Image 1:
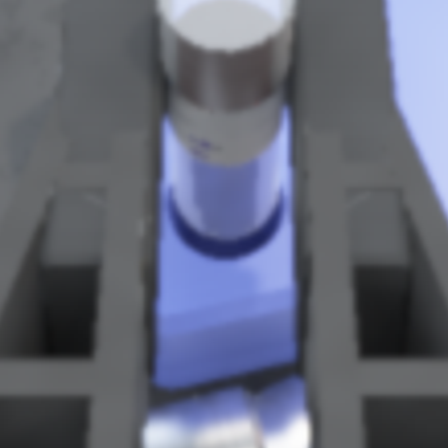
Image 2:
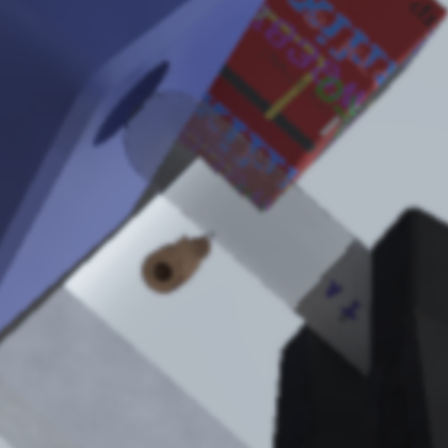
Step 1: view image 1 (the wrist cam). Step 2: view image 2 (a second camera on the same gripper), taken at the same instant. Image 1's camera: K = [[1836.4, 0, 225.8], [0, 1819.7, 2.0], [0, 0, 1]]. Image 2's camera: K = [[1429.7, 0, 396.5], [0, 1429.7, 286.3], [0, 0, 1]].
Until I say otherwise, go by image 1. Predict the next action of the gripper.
It's lined up and straight, so push it straight in.
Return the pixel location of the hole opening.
[226, 203]
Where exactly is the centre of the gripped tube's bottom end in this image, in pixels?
[226, 201]
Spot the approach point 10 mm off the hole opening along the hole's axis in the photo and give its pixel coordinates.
[226, 173]
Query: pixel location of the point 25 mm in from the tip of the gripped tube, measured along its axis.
[226, 120]
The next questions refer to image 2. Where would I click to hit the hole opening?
[131, 103]
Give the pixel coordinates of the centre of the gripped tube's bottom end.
[136, 108]
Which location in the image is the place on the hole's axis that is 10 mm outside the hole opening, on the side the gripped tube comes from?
[199, 163]
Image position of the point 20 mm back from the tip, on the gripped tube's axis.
[272, 227]
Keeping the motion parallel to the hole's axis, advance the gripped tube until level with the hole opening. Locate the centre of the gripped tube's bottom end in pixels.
[131, 103]
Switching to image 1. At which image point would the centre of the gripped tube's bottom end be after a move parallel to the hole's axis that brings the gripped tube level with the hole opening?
[226, 203]
